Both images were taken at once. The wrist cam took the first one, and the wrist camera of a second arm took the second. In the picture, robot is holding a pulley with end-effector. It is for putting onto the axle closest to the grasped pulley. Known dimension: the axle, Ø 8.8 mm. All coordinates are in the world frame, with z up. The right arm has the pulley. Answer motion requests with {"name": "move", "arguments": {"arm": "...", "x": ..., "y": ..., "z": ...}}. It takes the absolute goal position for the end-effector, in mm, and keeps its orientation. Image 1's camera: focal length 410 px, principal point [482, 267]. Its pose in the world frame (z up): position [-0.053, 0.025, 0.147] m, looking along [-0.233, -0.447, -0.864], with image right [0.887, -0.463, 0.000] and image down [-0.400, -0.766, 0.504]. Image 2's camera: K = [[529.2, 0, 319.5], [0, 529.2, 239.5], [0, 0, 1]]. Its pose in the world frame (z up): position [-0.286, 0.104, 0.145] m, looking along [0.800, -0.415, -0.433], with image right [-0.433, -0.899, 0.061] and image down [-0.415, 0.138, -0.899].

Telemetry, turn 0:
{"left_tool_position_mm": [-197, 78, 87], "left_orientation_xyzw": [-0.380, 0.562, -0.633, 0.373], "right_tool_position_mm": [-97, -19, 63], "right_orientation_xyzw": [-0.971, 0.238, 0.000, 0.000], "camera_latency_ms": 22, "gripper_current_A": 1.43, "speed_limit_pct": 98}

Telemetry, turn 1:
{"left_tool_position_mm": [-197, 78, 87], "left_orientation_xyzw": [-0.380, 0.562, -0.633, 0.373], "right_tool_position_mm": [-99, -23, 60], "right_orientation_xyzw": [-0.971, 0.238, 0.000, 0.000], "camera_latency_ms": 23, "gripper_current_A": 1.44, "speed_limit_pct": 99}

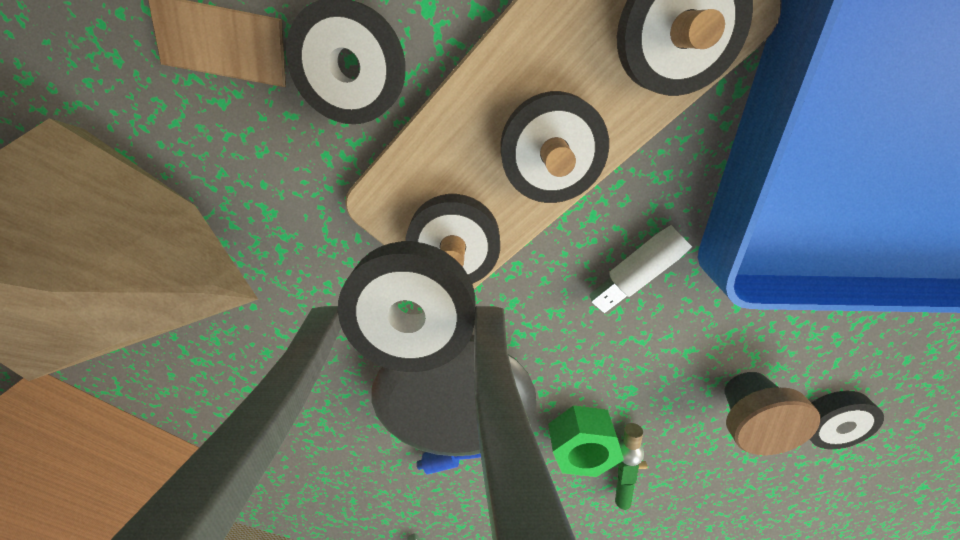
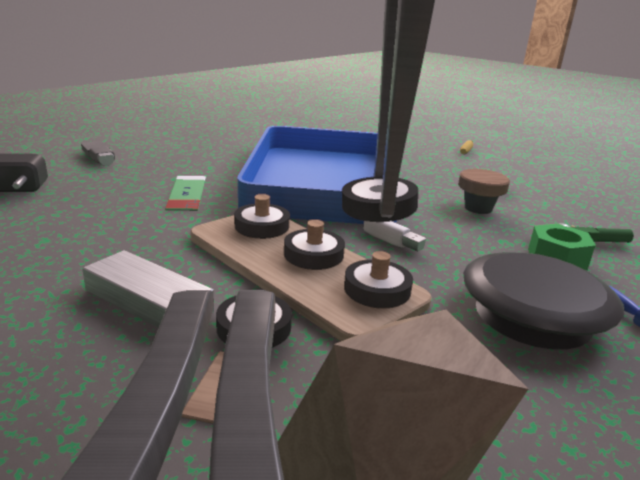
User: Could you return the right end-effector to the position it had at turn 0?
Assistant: {"name": "move", "arguments": {"arm": "right", "x": -97, "y": -19, "z": 63}}
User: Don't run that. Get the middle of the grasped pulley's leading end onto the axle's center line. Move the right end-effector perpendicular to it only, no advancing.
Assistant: {"name": "move", "arguments": {"arm": "right", "x": -94, "y": -31, "z": 60}}
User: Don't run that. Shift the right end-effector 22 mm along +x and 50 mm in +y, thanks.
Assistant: {"name": "move", "arguments": {"arm": "right", "x": -77, "y": 27, "z": 60}}
